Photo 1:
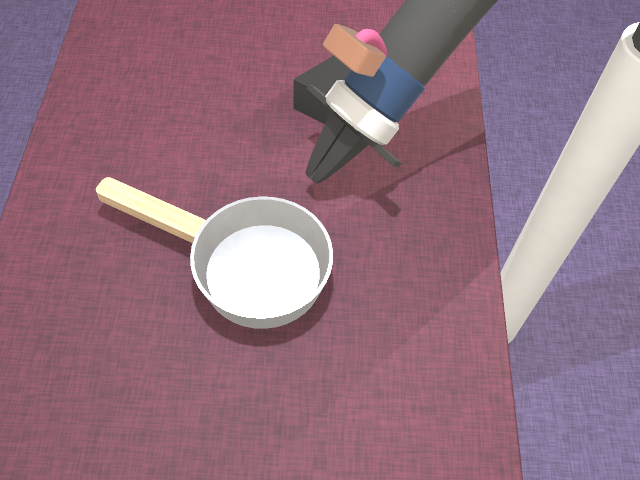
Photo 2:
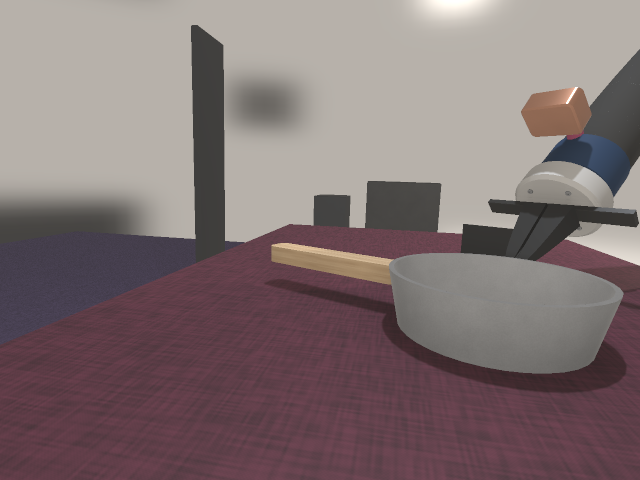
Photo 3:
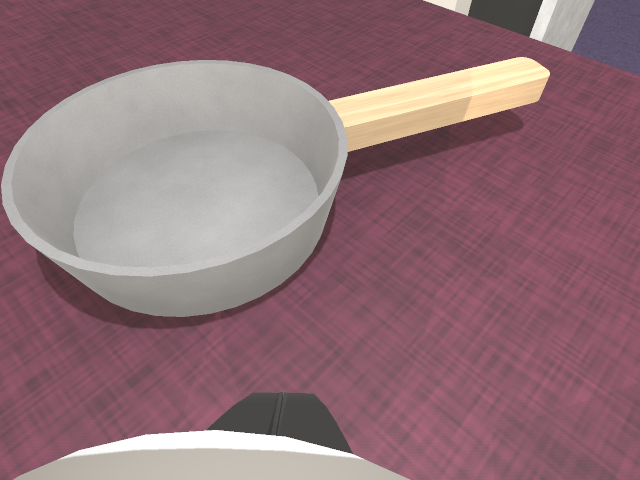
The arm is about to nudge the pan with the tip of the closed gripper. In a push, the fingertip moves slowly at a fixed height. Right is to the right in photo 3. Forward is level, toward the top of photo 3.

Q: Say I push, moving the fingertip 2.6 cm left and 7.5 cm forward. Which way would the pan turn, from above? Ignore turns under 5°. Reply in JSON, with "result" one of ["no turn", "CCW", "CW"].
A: {"result": "no turn"}

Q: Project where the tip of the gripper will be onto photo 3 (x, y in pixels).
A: [227, 209]
